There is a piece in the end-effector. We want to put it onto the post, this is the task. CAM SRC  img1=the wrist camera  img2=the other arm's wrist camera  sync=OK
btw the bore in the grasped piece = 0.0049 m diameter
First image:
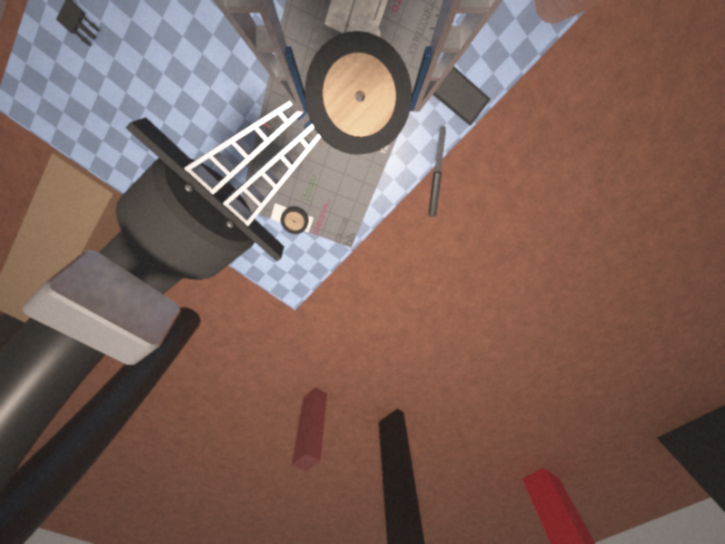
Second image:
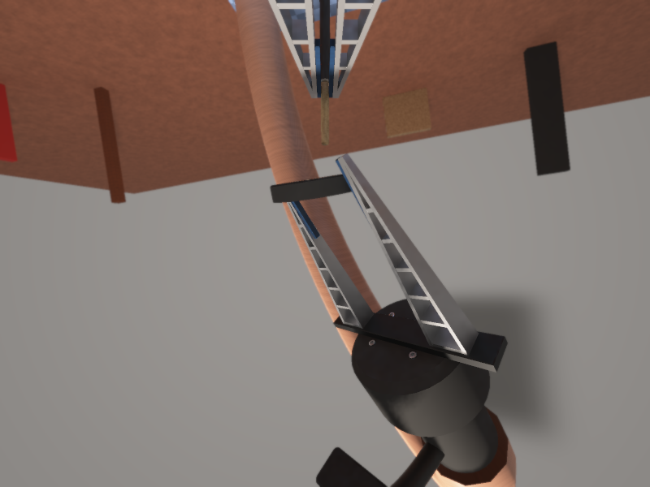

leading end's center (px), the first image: [357, 99]
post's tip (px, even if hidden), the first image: [349, 85]
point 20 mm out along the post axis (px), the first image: [352, 87]
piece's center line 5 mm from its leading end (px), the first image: [358, 97]
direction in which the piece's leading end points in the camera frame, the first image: [-0.17, -0.33, 0.93]
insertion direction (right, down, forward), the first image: [-0.11, -0.55, 0.83]
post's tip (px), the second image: [325, 144]
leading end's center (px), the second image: [315, 178]
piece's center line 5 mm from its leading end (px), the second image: [316, 187]
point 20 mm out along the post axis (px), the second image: [325, 180]
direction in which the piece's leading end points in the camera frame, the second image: [-0.15, -0.96, -0.24]
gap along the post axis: 0.019 m
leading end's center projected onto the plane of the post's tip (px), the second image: [315, 143]
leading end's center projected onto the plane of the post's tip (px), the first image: [353, 96]
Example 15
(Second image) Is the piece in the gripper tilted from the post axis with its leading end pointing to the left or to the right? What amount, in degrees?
9° left
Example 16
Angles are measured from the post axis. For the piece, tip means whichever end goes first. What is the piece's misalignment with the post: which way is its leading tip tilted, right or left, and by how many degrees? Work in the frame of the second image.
Left, 9 degrees
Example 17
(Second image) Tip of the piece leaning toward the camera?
Yes
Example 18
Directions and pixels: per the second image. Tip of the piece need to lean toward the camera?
No
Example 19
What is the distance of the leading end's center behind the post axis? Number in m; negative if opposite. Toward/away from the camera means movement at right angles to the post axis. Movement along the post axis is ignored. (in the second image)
-0.001
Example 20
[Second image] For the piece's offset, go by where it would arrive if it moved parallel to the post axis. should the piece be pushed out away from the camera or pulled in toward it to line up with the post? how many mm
pushed out away from the camera, 1 mm
